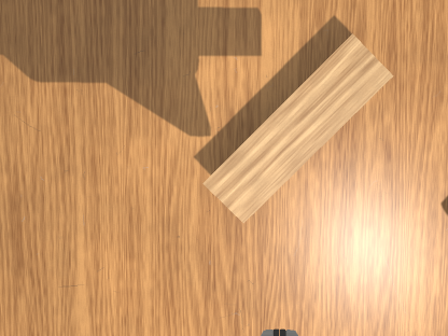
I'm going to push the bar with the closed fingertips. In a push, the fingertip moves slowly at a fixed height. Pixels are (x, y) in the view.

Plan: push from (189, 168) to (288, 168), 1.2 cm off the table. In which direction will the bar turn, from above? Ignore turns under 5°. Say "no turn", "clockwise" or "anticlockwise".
anticlockwise
